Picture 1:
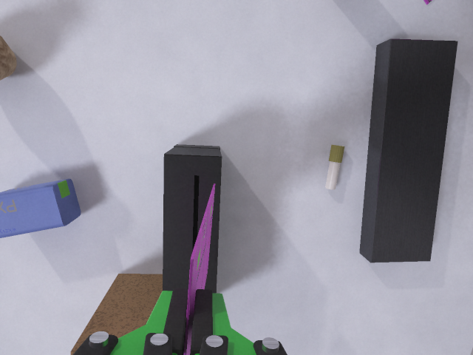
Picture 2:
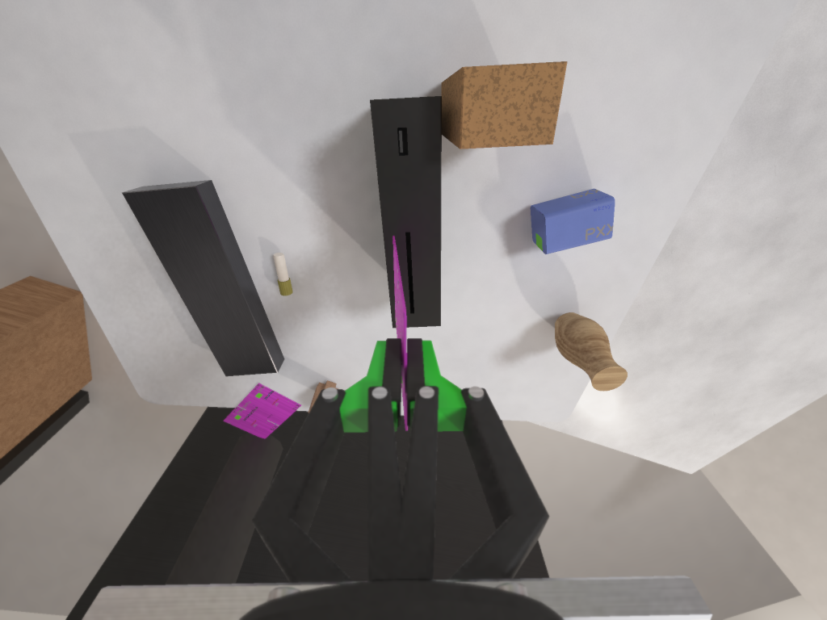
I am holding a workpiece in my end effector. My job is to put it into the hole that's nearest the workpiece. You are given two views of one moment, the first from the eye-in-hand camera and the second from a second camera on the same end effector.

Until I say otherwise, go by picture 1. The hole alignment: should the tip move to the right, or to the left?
Left
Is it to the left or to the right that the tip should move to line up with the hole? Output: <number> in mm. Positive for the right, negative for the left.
-9
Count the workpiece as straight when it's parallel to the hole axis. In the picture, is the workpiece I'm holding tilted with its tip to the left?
No
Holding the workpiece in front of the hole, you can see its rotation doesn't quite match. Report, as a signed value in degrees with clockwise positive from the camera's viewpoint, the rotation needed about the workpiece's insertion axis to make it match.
-3 degrees
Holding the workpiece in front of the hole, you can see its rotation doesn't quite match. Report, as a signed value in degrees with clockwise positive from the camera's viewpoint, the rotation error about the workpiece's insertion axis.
+3 degrees
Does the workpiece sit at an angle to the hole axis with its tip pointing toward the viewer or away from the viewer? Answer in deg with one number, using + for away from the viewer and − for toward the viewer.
-4
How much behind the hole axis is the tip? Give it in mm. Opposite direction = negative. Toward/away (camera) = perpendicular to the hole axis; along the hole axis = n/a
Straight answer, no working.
1
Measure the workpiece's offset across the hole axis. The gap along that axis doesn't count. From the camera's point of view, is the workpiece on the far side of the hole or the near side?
The far side
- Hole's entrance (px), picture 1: (195, 221)
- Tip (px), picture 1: (210, 229)
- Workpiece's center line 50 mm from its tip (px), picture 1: (200, 275)
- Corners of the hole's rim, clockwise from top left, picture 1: (194, 175), (199, 175), (196, 265), (192, 265)
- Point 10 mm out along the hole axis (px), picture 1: (194, 227)
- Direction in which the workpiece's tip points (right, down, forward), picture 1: [0.01, -0.23, 0.97]
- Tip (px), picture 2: (394, 280)
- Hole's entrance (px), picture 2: (410, 276)
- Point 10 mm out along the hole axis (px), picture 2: (410, 283)
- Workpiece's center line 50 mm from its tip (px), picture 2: (399, 325)
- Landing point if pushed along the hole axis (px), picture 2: (395, 274)
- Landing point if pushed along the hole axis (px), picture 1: (210, 224)
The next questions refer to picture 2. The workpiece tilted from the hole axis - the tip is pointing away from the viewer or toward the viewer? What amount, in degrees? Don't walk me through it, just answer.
Away, 4°
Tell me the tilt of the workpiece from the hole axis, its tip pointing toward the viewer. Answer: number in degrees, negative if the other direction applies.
-4
